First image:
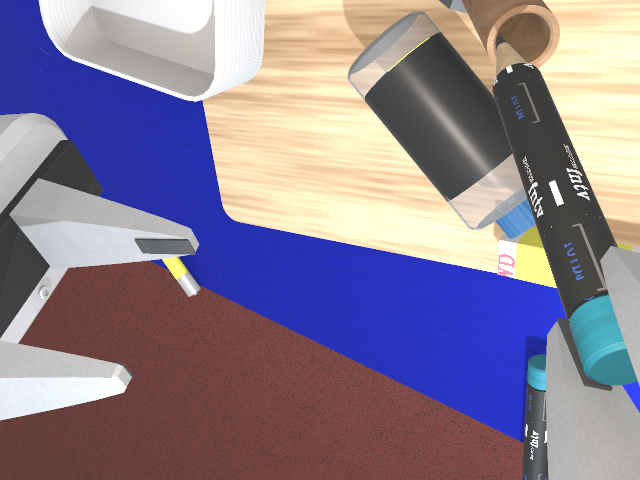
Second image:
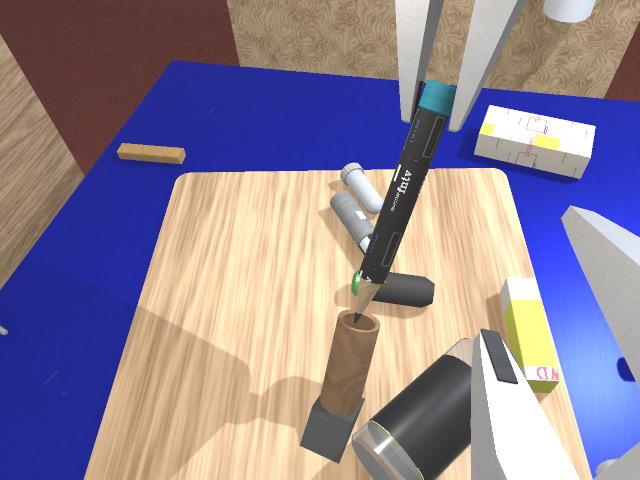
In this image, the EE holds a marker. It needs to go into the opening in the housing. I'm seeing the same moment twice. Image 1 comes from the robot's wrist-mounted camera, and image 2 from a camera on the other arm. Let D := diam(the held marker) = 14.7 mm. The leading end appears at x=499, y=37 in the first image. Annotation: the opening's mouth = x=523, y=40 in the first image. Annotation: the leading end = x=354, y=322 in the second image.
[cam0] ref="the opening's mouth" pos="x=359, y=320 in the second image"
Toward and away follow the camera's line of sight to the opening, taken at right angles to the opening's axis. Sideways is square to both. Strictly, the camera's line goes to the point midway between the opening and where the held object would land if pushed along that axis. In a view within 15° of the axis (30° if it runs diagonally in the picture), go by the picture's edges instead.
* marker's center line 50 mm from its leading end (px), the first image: x=533, y=126
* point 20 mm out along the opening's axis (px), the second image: x=366, y=288
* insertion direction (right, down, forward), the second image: [-0.18, 0.92, 0.35]
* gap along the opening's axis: 3 mm
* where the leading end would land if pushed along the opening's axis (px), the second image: x=353, y=327
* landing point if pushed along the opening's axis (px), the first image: x=497, y=34

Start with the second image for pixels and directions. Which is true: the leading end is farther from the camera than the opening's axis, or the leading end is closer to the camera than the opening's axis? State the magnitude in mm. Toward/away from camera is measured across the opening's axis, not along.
closer, 9 mm

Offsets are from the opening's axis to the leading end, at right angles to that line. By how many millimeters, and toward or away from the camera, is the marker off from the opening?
9 mm toward the camera.

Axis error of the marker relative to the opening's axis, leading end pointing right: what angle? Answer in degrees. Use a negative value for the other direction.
-6

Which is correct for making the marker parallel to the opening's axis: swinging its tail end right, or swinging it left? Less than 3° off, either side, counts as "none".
left

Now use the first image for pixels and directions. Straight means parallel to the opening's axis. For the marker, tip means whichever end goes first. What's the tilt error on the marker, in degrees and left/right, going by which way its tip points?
4° right

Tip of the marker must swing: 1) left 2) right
1
